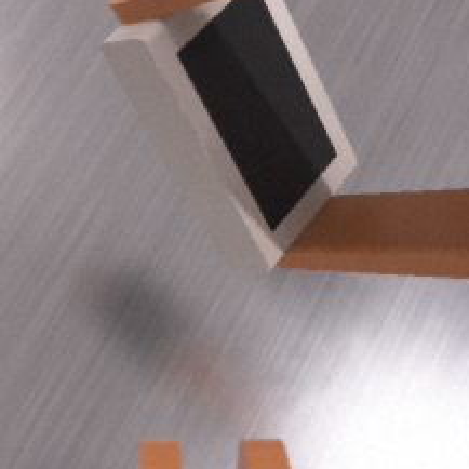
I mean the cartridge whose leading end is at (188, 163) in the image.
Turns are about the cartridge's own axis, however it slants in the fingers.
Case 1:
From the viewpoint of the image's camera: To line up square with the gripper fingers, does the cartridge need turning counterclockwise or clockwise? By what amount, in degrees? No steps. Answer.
Counterclockwise, 4.8°

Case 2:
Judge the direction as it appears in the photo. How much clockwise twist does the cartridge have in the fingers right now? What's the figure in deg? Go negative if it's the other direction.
4.8

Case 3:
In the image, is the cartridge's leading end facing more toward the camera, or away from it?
Toward

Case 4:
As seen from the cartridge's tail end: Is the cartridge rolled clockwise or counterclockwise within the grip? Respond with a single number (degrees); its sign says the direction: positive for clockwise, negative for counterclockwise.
-4.8
